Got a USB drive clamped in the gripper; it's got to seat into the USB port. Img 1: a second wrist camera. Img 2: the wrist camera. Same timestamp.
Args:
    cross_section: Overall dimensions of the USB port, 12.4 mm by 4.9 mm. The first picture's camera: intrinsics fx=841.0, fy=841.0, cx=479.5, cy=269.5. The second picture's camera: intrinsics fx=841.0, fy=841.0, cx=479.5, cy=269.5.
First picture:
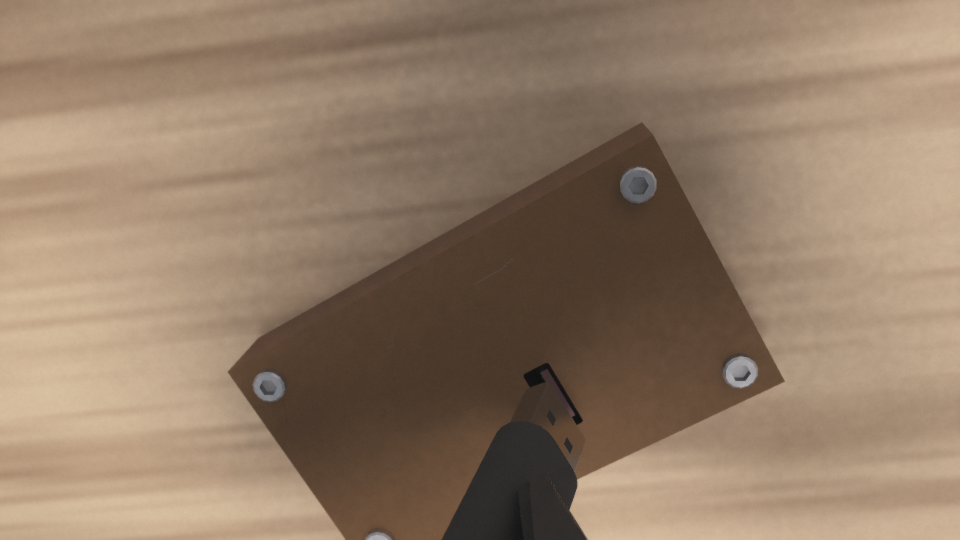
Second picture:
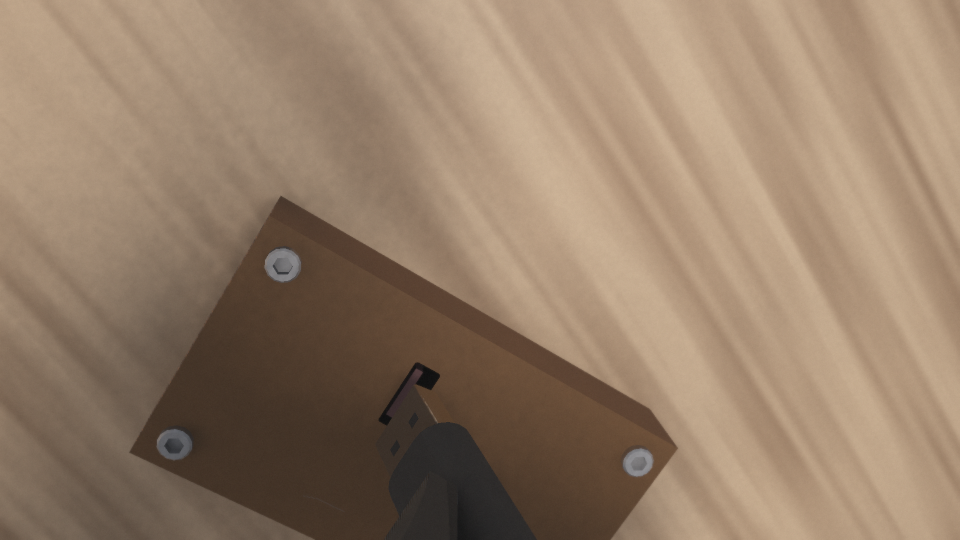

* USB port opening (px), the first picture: (553, 398)
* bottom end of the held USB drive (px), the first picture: (556, 414)
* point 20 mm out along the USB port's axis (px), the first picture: (553, 458)
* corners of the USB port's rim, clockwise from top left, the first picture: (522, 374), (547, 361), (583, 421), (558, 434)
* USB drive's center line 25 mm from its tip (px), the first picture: (511, 521)
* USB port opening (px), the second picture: (409, 397)
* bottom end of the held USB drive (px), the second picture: (405, 418)
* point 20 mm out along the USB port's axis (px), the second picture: (414, 456)
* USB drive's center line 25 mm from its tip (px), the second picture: (460, 520)
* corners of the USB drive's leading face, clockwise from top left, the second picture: (413, 382), (436, 391), (397, 452), (373, 444)
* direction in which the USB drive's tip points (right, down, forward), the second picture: [-0.37, -0.40, 0.84]
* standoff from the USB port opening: 8 mm
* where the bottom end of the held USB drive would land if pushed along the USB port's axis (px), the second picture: (403, 397)
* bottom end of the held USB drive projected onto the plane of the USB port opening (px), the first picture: (556, 394)
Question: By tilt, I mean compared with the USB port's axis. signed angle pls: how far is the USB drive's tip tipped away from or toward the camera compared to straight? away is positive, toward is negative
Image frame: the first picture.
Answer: -9.1°
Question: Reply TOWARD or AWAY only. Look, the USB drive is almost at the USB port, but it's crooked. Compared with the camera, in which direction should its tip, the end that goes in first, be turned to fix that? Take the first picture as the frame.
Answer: AWAY
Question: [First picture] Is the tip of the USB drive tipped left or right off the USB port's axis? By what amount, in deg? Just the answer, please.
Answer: right, 14.5°
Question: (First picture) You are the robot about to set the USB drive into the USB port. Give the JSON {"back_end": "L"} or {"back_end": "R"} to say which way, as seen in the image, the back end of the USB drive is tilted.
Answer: {"back_end": "L"}
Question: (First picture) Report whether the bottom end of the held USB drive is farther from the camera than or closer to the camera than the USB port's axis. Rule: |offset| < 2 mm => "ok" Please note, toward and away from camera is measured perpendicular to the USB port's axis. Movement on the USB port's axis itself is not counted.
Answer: ok
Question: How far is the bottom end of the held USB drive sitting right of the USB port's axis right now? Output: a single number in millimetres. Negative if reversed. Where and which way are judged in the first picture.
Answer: 0
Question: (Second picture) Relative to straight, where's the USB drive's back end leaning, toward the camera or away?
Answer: It's leaning away from the camera.
